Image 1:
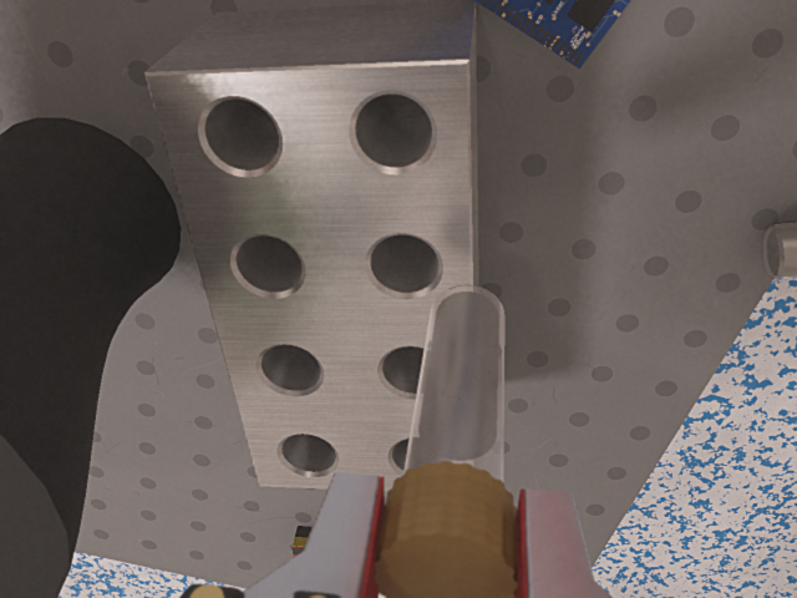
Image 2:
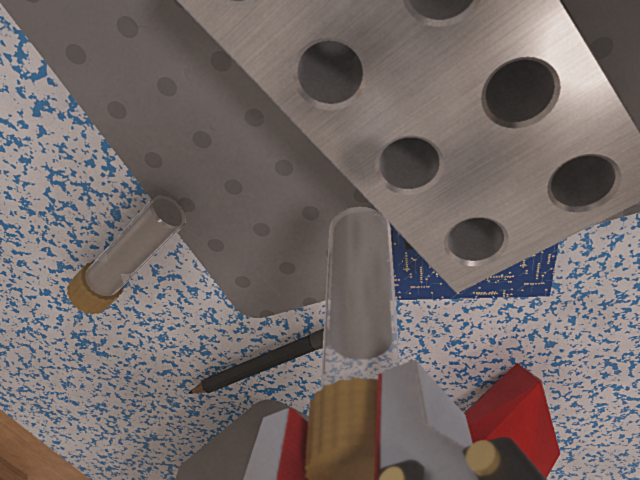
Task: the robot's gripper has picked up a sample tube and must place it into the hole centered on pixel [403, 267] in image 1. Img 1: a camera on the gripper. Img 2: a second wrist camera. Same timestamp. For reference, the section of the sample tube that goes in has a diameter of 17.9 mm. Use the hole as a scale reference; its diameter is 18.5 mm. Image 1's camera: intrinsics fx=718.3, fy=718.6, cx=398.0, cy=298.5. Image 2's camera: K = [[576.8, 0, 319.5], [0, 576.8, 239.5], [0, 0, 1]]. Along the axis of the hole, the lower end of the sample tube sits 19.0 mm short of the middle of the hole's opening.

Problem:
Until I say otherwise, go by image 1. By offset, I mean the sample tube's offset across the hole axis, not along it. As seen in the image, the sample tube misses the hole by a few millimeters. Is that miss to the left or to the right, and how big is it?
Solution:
To the right, 17.5 mm
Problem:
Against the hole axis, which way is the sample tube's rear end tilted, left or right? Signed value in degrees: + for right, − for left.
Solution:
-1
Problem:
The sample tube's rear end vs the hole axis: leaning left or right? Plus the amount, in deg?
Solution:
left, 1°
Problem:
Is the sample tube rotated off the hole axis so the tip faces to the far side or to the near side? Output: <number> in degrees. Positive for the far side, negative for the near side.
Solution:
3
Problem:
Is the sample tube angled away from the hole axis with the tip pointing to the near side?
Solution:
no
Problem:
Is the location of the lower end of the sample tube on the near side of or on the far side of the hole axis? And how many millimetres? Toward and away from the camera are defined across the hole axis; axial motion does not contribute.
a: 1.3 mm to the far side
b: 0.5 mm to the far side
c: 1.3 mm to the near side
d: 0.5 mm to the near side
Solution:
c
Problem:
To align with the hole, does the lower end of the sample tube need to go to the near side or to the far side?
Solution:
far side
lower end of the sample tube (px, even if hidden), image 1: (467, 314)
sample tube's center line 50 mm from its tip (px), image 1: (454, 463)
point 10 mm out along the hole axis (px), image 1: (399, 288)
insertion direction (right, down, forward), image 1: [0.11, -0.58, 0.81]
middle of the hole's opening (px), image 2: (409, 166)
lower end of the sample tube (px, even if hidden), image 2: (359, 228)
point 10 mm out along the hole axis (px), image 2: (410, 184)
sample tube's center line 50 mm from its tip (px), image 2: (360, 368)
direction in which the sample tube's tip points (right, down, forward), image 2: [0.05, -0.65, 0.76]
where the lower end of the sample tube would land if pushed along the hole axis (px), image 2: (362, 192)
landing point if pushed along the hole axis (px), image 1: (470, 271)
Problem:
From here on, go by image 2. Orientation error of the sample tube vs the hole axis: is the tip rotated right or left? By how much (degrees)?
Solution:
left, 3°
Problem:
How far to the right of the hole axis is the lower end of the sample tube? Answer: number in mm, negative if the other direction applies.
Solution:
-14.5
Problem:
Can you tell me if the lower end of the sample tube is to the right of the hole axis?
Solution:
no
